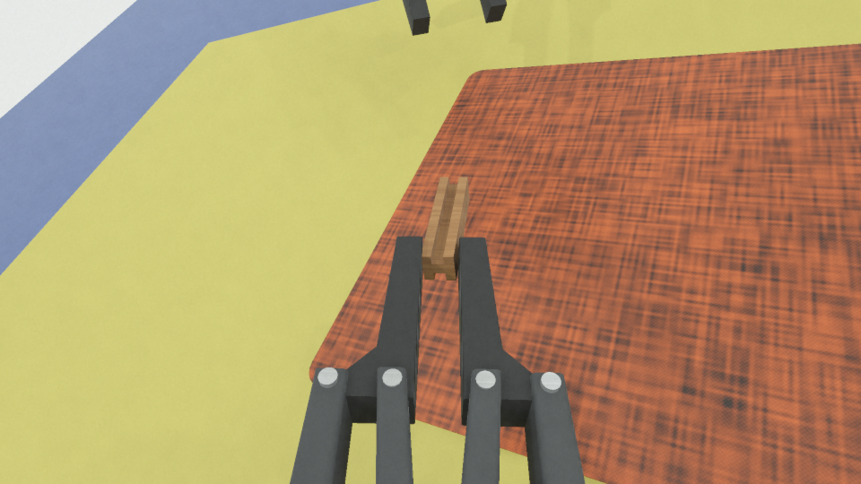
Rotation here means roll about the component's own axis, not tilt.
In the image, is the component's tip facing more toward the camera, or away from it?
Away
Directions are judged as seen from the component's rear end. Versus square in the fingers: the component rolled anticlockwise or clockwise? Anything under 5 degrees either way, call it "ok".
Anticlockwise
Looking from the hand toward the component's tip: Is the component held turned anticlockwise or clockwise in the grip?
Anticlockwise
